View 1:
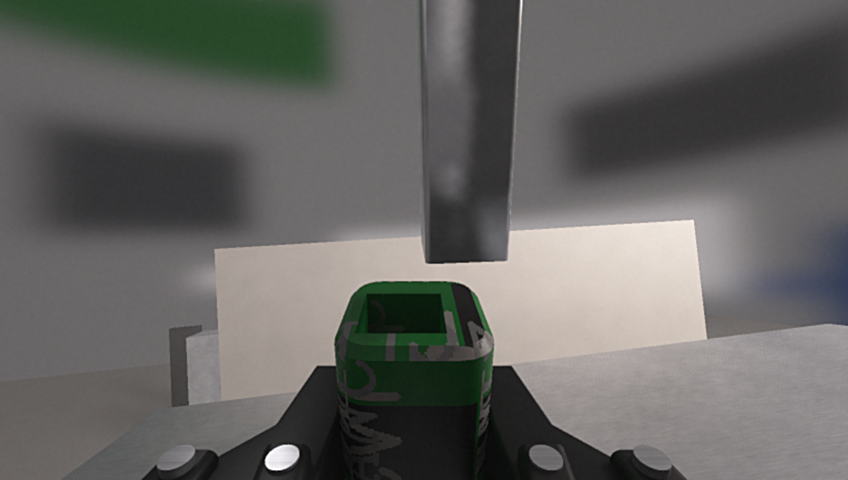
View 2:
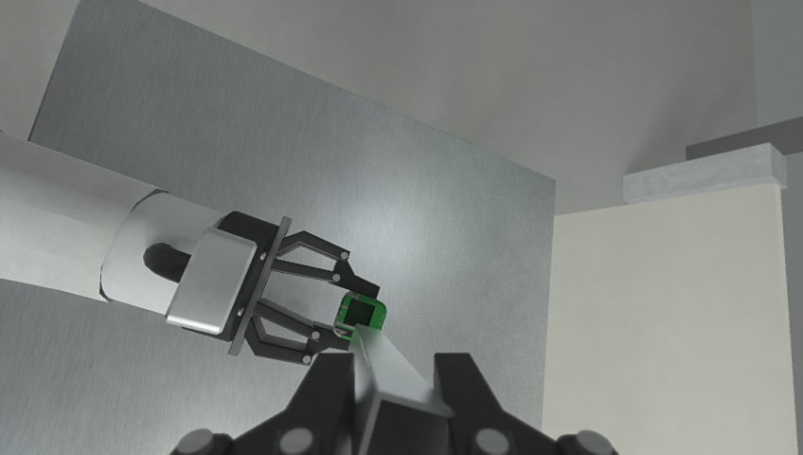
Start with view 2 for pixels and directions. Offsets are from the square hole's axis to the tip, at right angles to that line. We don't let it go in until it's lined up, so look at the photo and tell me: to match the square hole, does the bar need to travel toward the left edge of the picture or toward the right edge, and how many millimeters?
Toward the left edge, 2.9 mm
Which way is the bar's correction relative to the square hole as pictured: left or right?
Left
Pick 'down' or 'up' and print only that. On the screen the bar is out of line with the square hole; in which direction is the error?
down
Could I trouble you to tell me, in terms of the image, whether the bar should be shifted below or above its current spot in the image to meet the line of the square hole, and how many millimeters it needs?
Above, 13.1 mm
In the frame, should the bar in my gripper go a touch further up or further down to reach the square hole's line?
up
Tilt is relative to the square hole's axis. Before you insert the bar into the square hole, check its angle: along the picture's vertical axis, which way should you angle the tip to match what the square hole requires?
Up
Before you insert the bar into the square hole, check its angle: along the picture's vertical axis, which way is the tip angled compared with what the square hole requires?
Down
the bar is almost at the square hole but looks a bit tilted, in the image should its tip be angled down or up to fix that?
its tip should be angled up.
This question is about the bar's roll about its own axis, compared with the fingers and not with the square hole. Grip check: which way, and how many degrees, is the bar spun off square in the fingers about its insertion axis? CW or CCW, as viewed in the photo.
CW 16°
